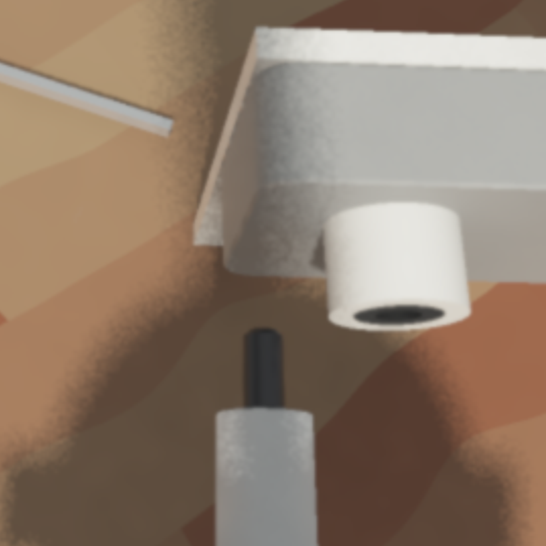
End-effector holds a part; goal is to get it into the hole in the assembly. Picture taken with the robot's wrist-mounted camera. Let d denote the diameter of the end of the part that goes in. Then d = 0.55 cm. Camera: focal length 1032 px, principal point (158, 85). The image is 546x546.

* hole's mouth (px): (398, 315)
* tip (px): (262, 330)
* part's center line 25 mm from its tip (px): (266, 532)
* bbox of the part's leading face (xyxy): [248, 327, 277, 333]
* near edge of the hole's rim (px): (399, 310)
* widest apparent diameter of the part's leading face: 29 px
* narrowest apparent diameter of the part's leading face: 6 px
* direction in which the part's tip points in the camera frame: [0.03, -0.90, 0.43]
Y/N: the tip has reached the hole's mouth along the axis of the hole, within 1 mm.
yes
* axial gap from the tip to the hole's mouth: 0 mm
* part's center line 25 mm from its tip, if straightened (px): (270, 532)
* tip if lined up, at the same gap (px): (398, 316)
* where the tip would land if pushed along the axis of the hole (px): (262, 329)
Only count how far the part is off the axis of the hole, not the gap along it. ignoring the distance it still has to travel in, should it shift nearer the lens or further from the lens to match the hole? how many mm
nearer the lens, 6 mm
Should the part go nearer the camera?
Yes
